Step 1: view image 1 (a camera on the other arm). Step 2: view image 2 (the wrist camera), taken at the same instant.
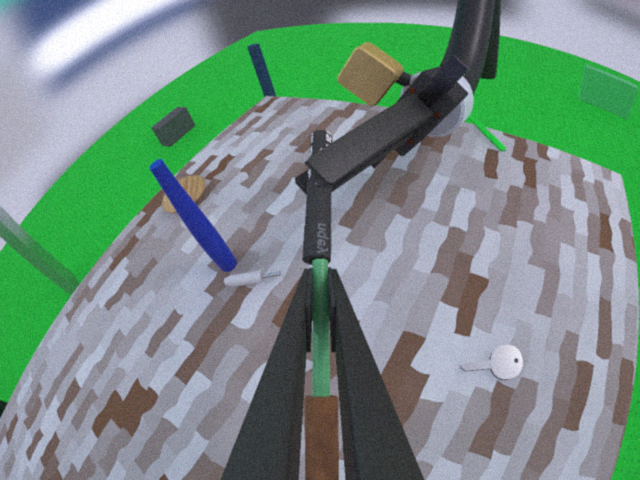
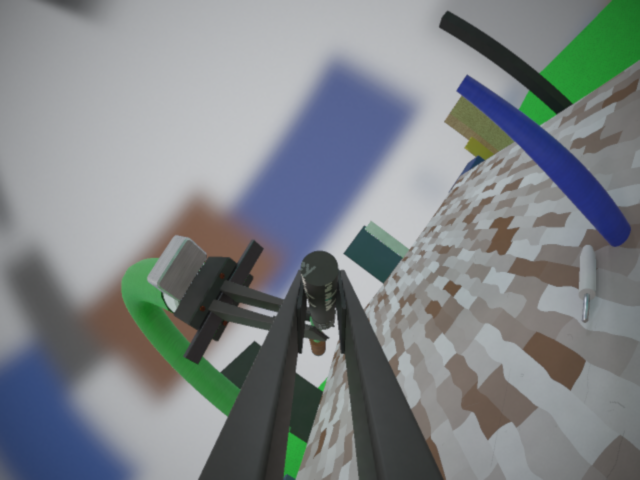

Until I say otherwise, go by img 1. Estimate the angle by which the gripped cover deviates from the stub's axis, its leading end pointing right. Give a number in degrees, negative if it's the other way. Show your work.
Leading end at (316, 260)
50 mm back along its center line: (320, 168)
If it were straight, that would be at (316, 168)
The difference has a component of 3.9 px right
At about 1.97 px/mm, that's 3.9 / 1.97 = 2.0 mm
Its back end leans asin(2.0 / 50) = 2° that way, so its leading end points left
=> -2

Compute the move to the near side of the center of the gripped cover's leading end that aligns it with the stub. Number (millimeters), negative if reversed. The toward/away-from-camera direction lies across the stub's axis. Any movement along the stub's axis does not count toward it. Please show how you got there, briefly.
Img 1: leading end at (316, 260), stub at (320, 261)
Img 2: leading end at (323, 318), stub at (315, 319)
Let g be the gap along the axis, d the offset away from img 1's camera, and s the offset to the right in img 1
s ≈ -1.5 mm
In img 1 it looks 0.4 mm out along the axis: 0.93 g - 0.36 d = 0.4
In img 2 it looks 4.3 mm across the axis (right is positive): 0.87 d - 0.49 s = 4.3
Solving: g = 2.0 mm, d = 4.1 mm
=> 4.1
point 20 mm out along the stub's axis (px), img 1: (319, 219)
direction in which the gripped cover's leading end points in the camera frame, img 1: [-0.03, 0.90, -0.43]
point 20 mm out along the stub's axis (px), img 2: (314, 309)
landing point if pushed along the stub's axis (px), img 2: (323, 319)
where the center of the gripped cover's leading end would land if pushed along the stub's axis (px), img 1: (316, 265)
